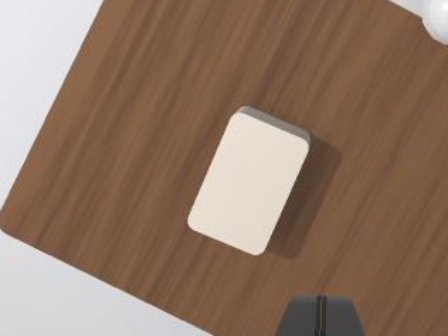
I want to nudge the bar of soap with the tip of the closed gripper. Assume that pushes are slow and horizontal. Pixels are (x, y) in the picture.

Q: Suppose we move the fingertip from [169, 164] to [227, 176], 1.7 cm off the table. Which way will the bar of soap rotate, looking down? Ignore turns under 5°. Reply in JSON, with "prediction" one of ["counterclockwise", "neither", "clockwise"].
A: {"prediction": "neither"}
